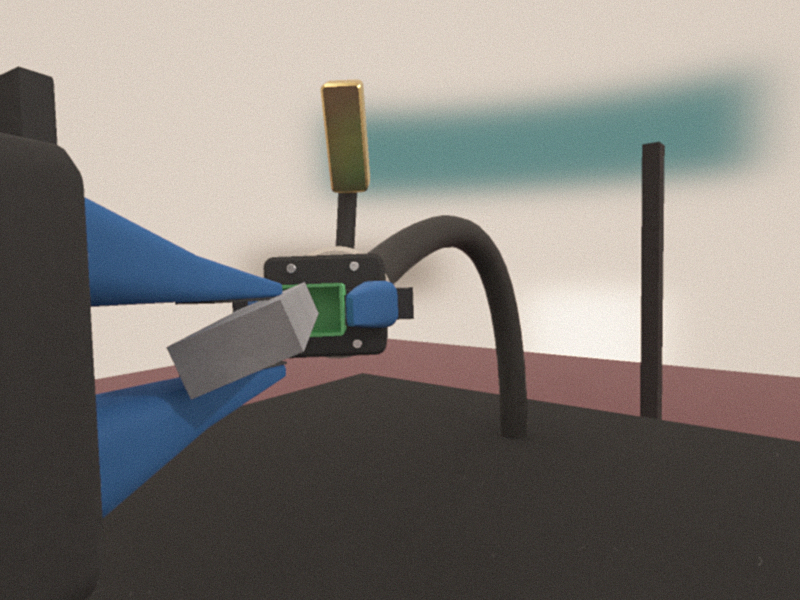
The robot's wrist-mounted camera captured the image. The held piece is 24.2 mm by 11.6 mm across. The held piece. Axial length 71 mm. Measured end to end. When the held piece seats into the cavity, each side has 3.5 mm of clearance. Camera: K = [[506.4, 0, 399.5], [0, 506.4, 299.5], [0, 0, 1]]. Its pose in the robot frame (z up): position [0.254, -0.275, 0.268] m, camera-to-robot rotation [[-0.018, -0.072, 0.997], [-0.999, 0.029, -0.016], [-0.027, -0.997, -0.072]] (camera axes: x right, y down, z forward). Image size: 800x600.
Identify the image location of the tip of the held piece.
[278, 311]
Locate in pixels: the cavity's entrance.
[300, 310]
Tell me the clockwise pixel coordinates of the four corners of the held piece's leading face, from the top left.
[237, 310], [304, 282], [318, 313], [252, 341]
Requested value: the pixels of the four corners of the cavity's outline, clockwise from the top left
[260, 289], [339, 286], [341, 332], [262, 335]
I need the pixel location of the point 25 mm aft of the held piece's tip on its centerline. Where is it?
[268, 320]
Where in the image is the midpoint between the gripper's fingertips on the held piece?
[267, 330]
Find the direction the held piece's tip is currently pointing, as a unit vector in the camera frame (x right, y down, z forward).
[-0.12, -0.08, 0.99]
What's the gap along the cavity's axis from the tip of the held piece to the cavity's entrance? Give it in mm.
Unclear when looking along the axis: about 17 to 39 mm. A side view would settle it.
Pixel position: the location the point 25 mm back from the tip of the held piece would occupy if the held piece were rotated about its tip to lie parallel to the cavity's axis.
[263, 316]
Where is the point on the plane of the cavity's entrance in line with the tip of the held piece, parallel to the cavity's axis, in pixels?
[291, 308]
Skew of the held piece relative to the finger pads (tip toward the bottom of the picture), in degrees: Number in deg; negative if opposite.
-3
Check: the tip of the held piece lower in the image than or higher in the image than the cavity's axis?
Higher
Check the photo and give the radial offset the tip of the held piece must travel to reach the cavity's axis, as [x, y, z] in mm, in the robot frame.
[0.1, -3.7, -1.2]
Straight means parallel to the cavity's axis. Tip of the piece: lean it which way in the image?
Right
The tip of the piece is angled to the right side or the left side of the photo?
It is angled to the left side.
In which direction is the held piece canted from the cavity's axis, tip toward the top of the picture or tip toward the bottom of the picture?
Up
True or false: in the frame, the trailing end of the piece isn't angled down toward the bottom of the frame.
False
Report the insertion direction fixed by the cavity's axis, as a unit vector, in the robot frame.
[1.00, 0.05, -0.05]
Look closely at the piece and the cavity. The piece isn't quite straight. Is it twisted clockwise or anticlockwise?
anticlockwise
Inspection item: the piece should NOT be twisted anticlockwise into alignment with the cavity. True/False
True
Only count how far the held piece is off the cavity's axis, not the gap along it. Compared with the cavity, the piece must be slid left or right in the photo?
Right
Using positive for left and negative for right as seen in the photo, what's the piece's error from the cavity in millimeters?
+3.7 mm
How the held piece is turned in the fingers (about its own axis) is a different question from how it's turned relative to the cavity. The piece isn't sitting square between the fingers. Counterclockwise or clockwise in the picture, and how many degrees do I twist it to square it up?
Clockwise, 21°
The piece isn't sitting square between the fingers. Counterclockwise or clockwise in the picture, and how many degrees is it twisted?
Counterclockwise, 21°
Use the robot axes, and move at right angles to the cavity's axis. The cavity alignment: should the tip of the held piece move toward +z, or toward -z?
-z
